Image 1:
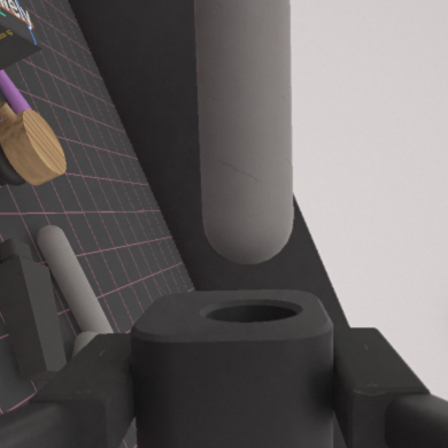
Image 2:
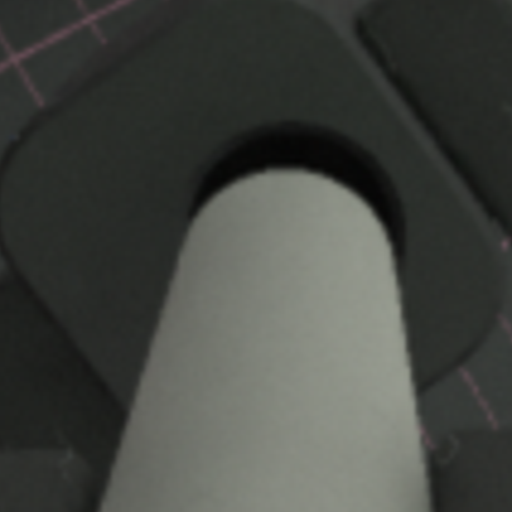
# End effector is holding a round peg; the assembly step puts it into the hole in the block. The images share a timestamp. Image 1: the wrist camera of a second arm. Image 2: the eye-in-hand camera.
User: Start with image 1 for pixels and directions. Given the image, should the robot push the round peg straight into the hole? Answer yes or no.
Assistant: Yes. It's lined up and straight, so push it straight in.
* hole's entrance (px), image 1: (251, 309)
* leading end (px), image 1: (249, 263)
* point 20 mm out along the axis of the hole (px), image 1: (247, 182)
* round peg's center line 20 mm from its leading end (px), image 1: (245, 132)
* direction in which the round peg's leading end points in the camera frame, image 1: [0.03, 0.99, 0.16]
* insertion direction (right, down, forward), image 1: [0.03, 0.99, 0.16]
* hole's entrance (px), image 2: (290, 236)
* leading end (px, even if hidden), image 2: (287, 258)
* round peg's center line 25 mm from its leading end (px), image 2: (281, 338)
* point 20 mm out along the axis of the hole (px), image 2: (286, 293)
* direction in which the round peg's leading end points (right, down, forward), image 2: [0.01, -0.15, 0.99]
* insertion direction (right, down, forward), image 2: [0.01, -0.15, 0.99]
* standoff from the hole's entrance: 7.5 mm
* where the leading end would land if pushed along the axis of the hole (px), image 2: (289, 238)
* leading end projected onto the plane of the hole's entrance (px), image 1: (250, 309)
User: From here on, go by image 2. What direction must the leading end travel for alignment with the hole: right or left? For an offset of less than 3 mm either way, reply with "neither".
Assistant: neither
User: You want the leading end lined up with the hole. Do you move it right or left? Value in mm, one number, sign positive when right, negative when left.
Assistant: 0.1
